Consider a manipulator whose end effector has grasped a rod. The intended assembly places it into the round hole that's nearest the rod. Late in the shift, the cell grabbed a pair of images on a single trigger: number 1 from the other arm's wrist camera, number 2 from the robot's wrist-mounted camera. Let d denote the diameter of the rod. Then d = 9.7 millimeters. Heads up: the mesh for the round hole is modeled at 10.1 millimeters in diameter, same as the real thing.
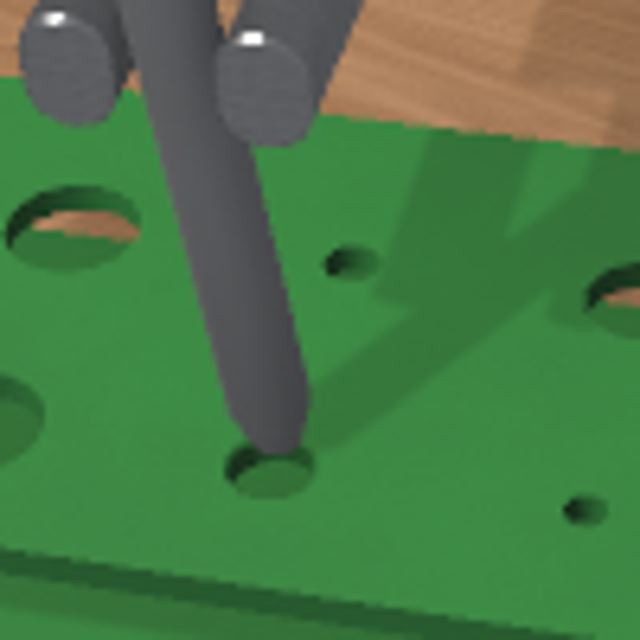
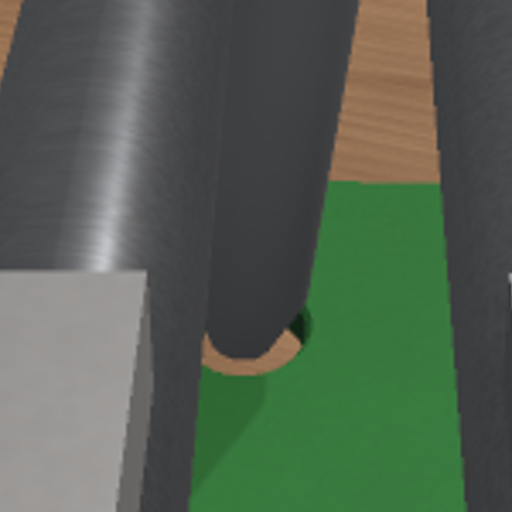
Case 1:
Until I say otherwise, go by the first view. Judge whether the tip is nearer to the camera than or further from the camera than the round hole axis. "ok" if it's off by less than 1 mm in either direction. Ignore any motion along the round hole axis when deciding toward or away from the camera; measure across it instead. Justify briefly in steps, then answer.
The first view: tip at (279, 439), round hole at (272, 465)
The second view: tip at (241, 336), round hole at (245, 325)
Let g be the gap along the axis, d the offset away from the first view's camera, and s the offset to the right in the first view
s ≈ 1.1 mm
In the first view it looks 2.9 mm out along the axis: 0.72 g + 0.69 d = 2.9
In the second view it looks -0.8 mm out along the axis: 0.71 g - 0.68 d - 0.18 s = -0.8
Solving: g = 1.6 mm, d = 2.5 mm
Answer: further

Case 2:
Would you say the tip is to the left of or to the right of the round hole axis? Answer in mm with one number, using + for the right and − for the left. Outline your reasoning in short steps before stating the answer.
Tip at (279, 439), round hole at (272, 465)
Gap along the axis ≈ 1.5 mm
Pushed straight in, it lands at (280, 449)
Its miss has a component of 9.6 px to the right
Scale that way ≈ 8.83 px/mm
Offset = 9.6 / 8.83 = 1.1 mm
Answer: 1.1

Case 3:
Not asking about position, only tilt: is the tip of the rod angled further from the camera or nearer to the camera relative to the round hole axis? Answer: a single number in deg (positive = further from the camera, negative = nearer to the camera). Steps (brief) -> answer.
If it were straight, the rod would be seen about 47° from end-on
It's seen about 50° from end-on
Its rear end leans 50 - 47 = 3° further from the camera, so its tip points nearer to the camera
Answer: -3
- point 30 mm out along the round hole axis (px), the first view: (253, 263)
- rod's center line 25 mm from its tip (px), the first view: (235, 268)
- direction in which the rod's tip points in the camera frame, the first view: [0.16, 0.79, 0.59]
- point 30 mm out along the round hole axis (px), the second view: (238, 29)
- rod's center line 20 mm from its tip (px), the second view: (270, 145)
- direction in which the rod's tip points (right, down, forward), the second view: [-0.14, 0.86, 0.48]
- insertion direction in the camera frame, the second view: [-0.01, 0.88, 0.48]
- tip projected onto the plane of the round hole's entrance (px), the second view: (241, 350)

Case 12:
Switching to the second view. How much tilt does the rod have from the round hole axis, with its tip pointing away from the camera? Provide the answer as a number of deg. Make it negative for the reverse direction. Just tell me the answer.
1
